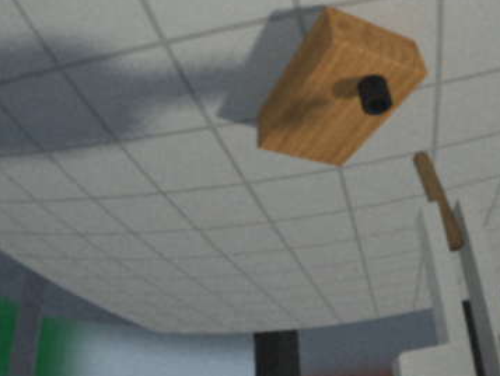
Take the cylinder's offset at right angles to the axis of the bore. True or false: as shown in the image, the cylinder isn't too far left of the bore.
True
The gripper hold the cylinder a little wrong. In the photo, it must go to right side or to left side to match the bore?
Left side
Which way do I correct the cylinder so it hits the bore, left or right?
left
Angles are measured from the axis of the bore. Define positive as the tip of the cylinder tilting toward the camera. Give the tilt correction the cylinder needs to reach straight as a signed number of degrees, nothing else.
-2.3
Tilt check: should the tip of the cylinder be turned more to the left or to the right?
right
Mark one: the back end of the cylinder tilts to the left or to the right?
right
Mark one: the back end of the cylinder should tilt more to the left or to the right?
left
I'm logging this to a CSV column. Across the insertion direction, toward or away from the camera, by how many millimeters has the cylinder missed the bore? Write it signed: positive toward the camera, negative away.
-6.4
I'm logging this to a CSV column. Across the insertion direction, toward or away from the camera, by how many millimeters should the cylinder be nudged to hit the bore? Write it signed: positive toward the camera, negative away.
6.4
